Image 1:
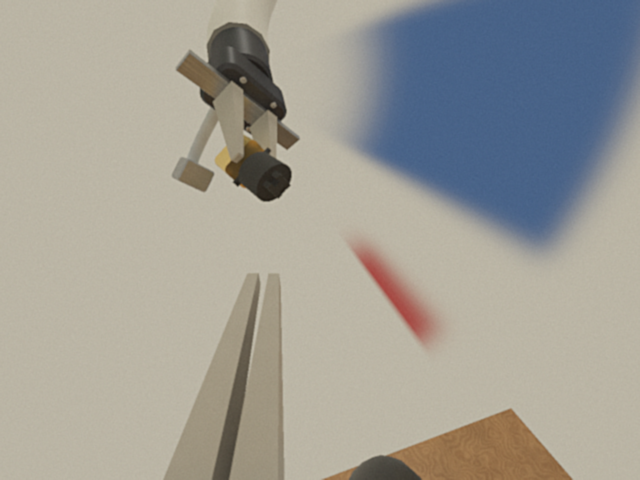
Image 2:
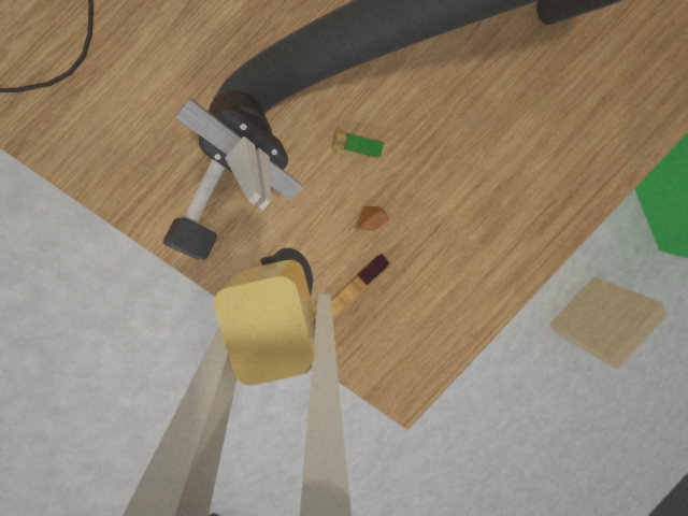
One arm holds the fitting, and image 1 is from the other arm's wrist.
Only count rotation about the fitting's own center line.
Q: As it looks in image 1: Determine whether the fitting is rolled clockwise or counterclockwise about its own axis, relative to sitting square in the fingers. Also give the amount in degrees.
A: Clockwise, 12 deg
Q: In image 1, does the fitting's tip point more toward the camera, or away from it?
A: Toward
